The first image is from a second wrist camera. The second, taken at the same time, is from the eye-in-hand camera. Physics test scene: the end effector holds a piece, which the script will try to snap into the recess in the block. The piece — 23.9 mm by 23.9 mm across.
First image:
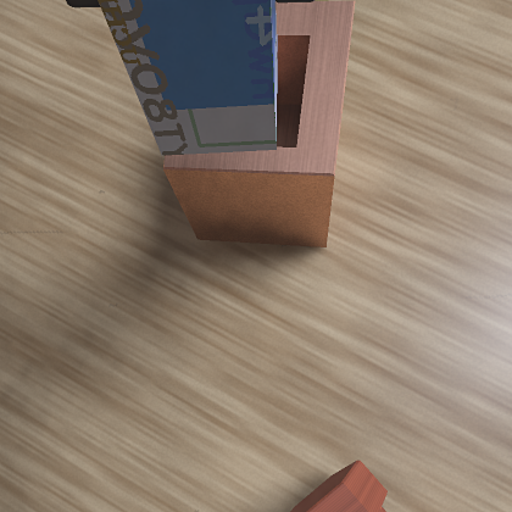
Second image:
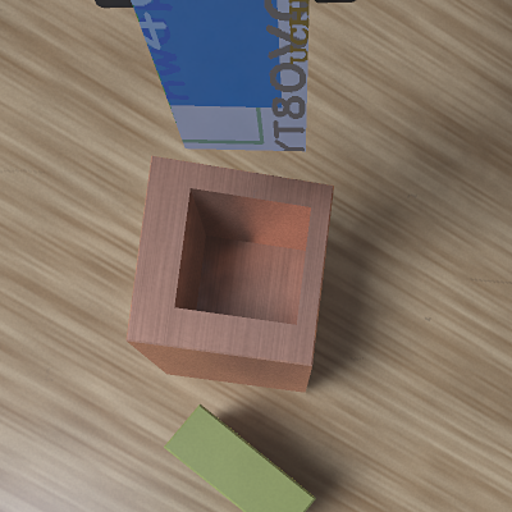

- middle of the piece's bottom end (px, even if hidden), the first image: (220, 101)
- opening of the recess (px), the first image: (246, 90)
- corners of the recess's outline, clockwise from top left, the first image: (198, 35), (310, 35), (296, 147), (184, 144)
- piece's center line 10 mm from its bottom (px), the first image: (209, 44)
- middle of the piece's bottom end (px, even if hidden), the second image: (246, 91)
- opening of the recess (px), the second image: (243, 256)
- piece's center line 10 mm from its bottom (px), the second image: (238, 35)
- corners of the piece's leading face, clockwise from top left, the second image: (188, 31), (303, 35), (303, 150), (188, 148)
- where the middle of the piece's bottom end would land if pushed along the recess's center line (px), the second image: (254, 169)
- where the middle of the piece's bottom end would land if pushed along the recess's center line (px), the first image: (236, 173)
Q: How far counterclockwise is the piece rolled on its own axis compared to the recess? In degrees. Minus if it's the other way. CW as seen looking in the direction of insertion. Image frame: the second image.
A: 7
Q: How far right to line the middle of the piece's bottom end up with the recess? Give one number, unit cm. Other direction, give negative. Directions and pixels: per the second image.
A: -0.56
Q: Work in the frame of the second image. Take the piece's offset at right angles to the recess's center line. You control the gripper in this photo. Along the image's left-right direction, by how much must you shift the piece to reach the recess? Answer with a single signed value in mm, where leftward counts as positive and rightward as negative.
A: +5.6 mm
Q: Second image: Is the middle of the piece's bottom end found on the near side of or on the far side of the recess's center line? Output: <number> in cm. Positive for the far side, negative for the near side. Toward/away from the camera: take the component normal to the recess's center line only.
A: 2.18
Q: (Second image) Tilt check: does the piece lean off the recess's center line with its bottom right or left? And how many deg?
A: 2° right
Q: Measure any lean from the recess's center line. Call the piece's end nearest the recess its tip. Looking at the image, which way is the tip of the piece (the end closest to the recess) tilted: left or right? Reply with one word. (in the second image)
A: right
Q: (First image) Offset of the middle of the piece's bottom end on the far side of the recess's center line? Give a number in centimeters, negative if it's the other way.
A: -2.16
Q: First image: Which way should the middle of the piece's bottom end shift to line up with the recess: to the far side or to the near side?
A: far side
